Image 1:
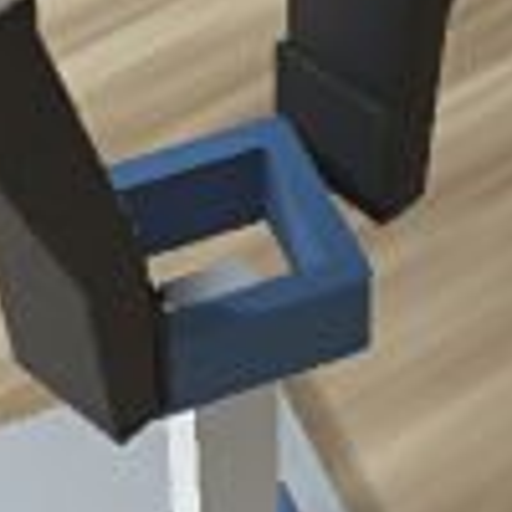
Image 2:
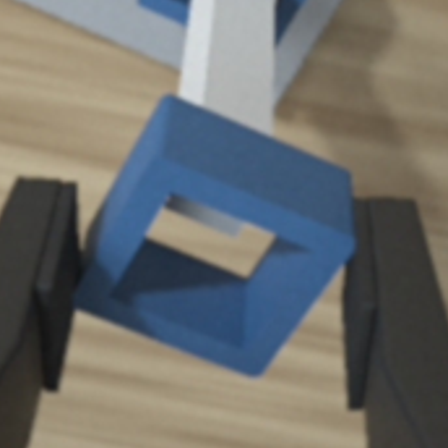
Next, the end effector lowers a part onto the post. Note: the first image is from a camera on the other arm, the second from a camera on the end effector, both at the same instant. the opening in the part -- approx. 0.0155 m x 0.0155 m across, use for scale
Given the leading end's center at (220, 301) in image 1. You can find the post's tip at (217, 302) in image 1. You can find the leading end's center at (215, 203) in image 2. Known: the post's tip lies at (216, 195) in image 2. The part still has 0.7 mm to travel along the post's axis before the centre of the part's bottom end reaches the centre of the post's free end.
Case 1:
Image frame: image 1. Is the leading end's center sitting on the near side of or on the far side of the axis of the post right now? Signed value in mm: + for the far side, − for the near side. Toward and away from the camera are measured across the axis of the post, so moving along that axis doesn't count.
0
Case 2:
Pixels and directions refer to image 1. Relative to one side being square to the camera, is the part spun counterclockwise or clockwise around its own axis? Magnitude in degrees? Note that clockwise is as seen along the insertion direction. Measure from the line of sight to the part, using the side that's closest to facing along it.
counterclockwise, 19.6 degrees
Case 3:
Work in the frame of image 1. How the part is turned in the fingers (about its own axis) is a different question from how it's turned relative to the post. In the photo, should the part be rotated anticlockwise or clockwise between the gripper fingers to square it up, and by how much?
It should be rotated 24.2° anticlockwise between the fingers.
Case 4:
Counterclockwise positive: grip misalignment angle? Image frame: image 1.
-24.2°
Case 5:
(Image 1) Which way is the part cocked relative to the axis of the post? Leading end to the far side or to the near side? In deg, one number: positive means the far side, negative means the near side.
-0.1
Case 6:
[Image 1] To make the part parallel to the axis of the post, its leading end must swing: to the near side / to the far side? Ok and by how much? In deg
far side, 0.1 degrees
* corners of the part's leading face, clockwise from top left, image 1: (71, 254), (283, 188), (374, 349), (152, 425)
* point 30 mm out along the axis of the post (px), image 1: (208, 82)
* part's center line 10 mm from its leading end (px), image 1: (217, 232)
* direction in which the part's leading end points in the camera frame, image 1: [-0.01, 0.68, 0.73]
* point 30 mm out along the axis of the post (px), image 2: (198, 420)
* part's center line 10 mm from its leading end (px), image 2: (209, 268)
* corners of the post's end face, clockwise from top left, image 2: (197, 151), (271, 182), (234, 237), (163, 208)
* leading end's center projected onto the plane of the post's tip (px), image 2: (215, 199)
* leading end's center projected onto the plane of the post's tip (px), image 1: (220, 306)
